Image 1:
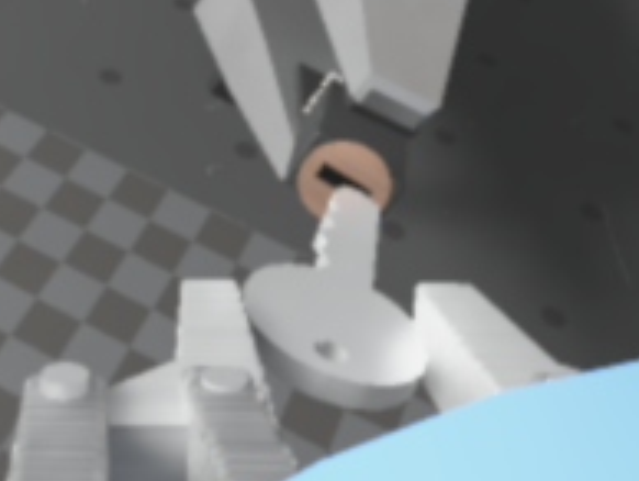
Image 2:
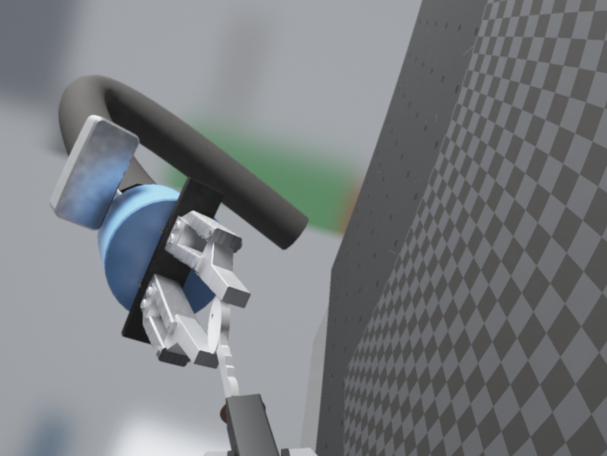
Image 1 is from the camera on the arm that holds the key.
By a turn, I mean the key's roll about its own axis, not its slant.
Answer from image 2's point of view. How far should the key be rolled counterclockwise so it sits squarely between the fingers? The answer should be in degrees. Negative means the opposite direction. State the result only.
-14
